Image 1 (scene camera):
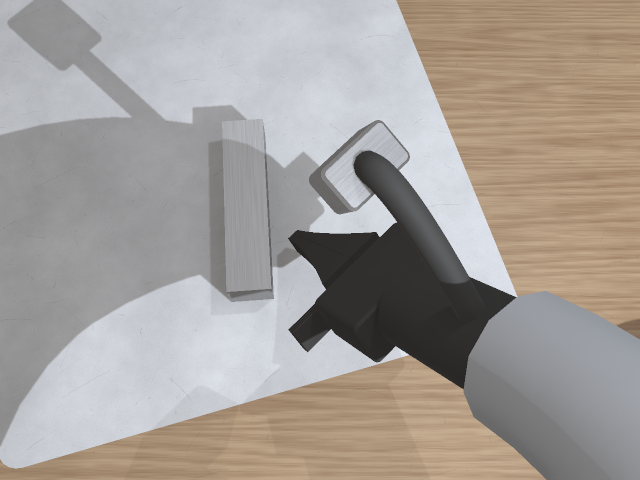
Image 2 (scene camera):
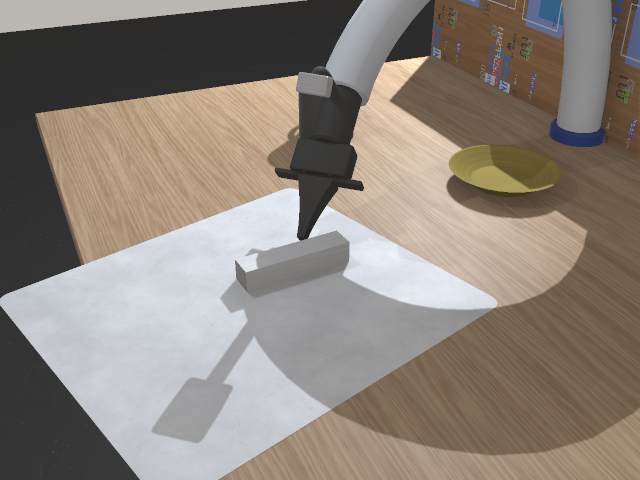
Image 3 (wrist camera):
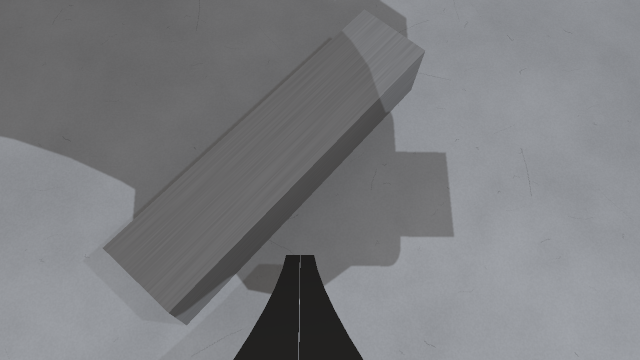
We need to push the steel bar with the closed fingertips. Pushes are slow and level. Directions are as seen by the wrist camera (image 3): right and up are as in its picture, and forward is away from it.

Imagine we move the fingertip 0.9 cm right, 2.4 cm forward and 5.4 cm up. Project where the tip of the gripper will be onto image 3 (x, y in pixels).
[324, 123]

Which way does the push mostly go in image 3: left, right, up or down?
up

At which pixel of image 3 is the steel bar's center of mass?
[282, 156]

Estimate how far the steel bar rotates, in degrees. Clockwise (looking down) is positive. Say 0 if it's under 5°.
-11

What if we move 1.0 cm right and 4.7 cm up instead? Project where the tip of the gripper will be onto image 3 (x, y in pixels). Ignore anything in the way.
[328, 135]
